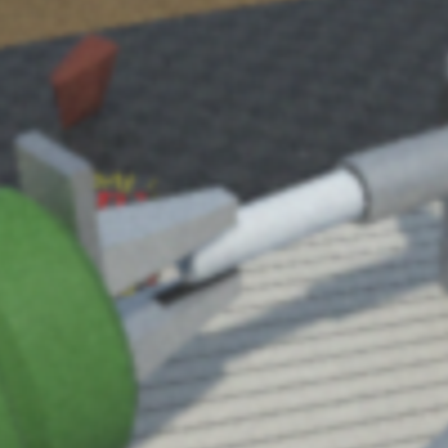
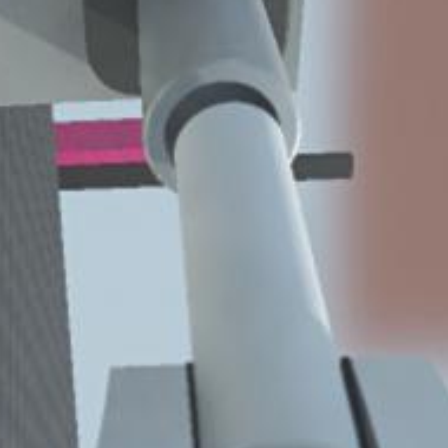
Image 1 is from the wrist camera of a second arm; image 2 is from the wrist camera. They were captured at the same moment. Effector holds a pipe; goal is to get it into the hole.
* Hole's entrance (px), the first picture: (352, 193)
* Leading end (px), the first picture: (348, 194)
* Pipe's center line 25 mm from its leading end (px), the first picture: (273, 223)
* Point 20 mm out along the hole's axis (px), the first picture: (290, 213)
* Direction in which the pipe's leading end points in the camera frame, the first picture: [0.79, -0.35, 0.50]
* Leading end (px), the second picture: (229, 152)
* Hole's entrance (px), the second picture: (221, 137)
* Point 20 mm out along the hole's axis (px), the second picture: (237, 221)
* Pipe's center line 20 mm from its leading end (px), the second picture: (245, 252)
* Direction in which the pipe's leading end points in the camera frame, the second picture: [0.01, -0.70, 0.72]
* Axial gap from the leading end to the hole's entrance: 2 mm
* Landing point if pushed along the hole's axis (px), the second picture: (227, 144)
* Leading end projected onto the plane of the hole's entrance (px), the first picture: (354, 192)
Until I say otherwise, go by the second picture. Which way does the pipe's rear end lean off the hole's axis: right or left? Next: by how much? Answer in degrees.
1 degree left
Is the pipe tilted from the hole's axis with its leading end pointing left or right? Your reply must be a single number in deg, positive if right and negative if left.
1
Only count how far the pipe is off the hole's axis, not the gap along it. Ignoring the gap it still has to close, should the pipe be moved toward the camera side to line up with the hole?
Yes
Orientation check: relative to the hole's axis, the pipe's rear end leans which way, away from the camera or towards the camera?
Away
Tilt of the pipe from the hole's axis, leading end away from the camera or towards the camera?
Towards
